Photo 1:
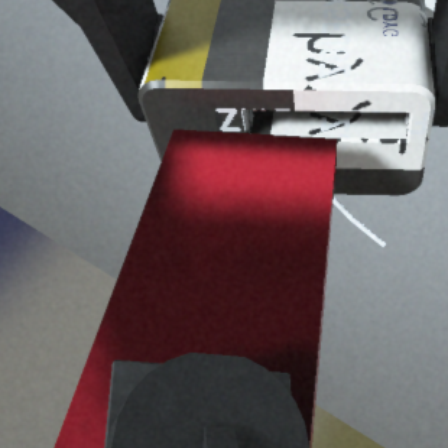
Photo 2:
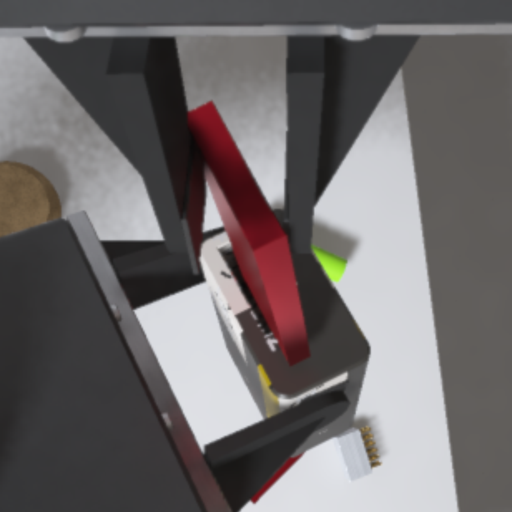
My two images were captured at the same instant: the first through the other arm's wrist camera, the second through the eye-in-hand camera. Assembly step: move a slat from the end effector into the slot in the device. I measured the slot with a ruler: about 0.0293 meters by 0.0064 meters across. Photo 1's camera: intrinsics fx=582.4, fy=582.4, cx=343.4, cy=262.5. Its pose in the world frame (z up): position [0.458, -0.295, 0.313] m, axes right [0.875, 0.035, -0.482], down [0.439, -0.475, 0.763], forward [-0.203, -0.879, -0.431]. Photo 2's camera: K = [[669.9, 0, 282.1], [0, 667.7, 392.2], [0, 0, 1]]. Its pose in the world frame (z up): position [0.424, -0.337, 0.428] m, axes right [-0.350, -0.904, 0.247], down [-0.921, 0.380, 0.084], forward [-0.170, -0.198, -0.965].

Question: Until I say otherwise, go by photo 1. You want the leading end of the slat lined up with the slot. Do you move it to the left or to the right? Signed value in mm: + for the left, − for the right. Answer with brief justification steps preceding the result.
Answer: Leading end at x=256, y=146, slot at x=327, y=126
Gap along the axis ≈ 4.3 mm
Pushed straight in, it lands at x=259, y=129
Its miss has a component of 68.0 px to the left
Scale that way ≈ 5.49 px/mm
Offset = 68.0 / 5.49 = 12.4 mm
=> -12.4

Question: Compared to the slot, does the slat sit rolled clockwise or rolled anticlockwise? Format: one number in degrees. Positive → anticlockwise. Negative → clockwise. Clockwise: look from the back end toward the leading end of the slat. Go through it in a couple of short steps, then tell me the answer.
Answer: Across its leading end, its midline runs from x=177, y=141 to x=336, y=150
Matched to the slot, that would run from x=177, y=143 to x=336, y=149
So it's rolled about 1° clockwise
=> -1

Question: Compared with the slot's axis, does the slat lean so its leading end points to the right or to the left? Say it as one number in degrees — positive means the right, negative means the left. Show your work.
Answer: Leading end at x=256, y=146
30 mm back along its center line: x=227, y=277
If it were straight, that would be at x=236, y=288
The difference has a component of 8.8 px to the left
At about 6.81 px/mm, that's 8.8 / 6.81 = 1.3 mm
Its back end leans asin(1.3 / 30) = 2° that way, so its leading end points to the right
=> +2

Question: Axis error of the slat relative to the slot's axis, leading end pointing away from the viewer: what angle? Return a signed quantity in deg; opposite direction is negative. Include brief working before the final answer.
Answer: If it were straight, the slat would be seen about 45° from end-on
It's seen about 41° from end-on
Its back end leans 45 - 41 = 4° toward the viewer, so its leading end points away from the viewer
=> +4

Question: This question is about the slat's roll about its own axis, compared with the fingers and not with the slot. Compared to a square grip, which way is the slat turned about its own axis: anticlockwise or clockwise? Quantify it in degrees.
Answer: anticlockwise, 27 degrees

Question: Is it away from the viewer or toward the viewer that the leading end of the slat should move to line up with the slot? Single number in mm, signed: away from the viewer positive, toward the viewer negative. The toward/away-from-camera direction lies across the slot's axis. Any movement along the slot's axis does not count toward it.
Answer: -2.7

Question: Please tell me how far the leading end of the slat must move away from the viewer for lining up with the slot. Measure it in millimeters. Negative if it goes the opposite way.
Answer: -2.7
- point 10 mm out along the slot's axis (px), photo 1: x=325, y=167
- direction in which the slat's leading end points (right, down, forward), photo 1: [0.05, -0.77, 0.63]
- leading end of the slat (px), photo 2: x=275, y=314
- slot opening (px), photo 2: x=252, y=284
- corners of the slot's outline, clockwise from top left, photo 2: x=218, y=247, x=239, y=238, x=287, y=323, x=266, y=334
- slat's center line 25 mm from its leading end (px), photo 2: x=263, y=274
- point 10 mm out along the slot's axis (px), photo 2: x=249, y=266
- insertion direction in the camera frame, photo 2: [0.03, 0.31, 0.95]
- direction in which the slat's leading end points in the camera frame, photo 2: [0.10, 0.24, 0.96]
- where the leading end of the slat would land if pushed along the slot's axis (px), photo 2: x=276, y=321
